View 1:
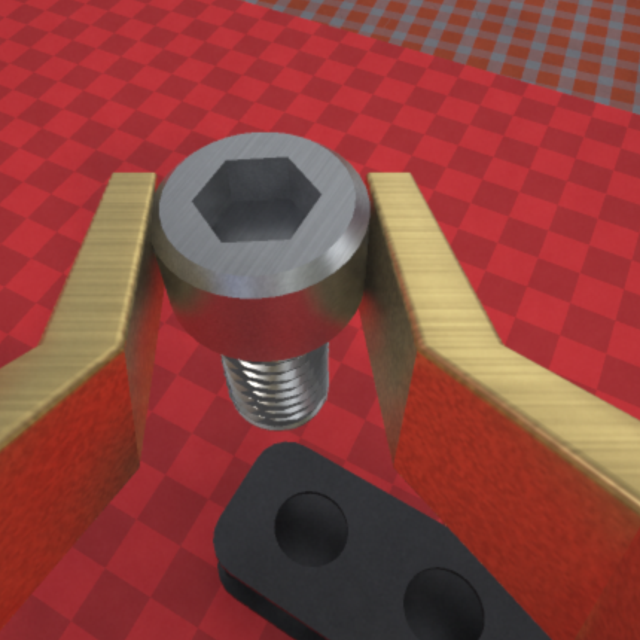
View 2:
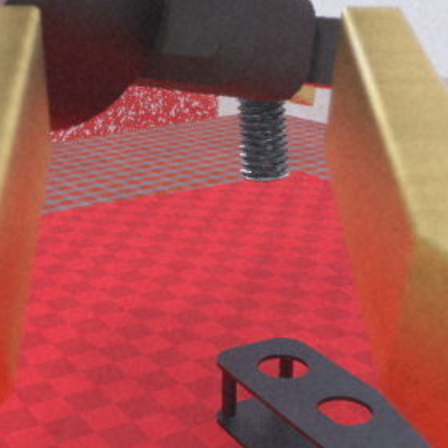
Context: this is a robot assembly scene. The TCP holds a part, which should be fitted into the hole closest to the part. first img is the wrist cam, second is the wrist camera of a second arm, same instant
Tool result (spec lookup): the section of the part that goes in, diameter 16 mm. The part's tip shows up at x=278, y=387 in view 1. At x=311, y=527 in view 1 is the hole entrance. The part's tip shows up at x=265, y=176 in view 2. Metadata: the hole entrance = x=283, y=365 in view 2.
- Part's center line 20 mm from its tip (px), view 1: x=270, y=317
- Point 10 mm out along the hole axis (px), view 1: x=313, y=512
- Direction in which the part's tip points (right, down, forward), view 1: [0.10, 0.63, 0.77]
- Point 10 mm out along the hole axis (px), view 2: x=283, y=337
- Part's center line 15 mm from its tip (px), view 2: x=262, y=130
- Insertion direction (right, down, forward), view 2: [0.00, 0.98, 0.19]
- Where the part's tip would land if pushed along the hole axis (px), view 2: x=261, y=357
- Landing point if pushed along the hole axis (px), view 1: x=272, y=518
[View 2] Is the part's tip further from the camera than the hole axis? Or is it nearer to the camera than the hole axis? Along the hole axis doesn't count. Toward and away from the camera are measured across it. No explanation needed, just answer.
Further
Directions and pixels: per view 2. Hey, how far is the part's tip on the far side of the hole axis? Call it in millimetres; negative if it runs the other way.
5.3
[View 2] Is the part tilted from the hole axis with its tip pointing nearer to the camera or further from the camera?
Nearer
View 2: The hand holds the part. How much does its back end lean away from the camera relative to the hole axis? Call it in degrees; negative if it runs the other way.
2
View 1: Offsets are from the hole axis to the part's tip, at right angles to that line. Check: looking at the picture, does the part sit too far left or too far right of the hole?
Too far left
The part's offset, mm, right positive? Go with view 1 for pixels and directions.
-8.8 mm
